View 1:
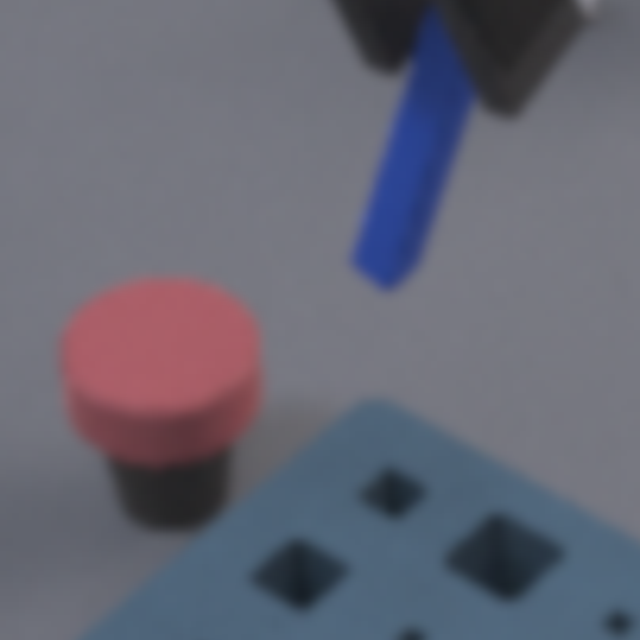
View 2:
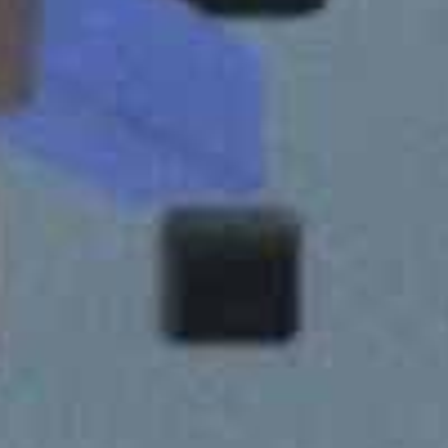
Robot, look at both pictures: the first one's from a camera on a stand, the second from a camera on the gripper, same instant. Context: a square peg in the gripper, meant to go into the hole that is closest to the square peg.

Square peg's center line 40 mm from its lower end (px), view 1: (445, 76)
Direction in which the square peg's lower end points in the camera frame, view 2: [0.40, 0.14, 0.91]
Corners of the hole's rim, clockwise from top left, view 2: (159, 205), (301, 204), (300, 345), (158, 344)
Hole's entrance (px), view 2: (229, 274)
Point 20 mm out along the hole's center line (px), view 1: (388, 392)
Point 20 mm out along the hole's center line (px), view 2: (214, 213)
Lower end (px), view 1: (384, 264)
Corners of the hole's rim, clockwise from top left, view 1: (353, 496), (389, 464), (432, 489), (396, 521)
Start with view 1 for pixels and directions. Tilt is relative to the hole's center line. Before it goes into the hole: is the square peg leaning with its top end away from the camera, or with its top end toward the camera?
toward
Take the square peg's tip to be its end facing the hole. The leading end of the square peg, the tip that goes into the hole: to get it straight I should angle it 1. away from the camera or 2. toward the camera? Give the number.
2
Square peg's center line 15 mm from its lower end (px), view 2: (80, 66)
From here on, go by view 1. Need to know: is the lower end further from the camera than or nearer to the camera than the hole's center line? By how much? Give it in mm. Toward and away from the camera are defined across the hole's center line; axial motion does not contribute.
0.0 mm
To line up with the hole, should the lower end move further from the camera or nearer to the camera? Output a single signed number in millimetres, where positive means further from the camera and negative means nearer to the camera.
0.0
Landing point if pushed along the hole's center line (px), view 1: (393, 492)
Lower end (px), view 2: (191, 126)
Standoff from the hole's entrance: 43.9 mm
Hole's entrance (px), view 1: (392, 492)
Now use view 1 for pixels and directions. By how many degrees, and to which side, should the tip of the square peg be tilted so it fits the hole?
12° to the right
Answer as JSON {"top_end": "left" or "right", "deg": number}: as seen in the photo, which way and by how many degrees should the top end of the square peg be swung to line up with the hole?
{"top_end": "left", "deg": 12}
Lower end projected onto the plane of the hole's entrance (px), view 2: (228, 276)
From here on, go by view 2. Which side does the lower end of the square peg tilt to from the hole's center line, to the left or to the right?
Right
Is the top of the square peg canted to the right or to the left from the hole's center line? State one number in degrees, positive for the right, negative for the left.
-16
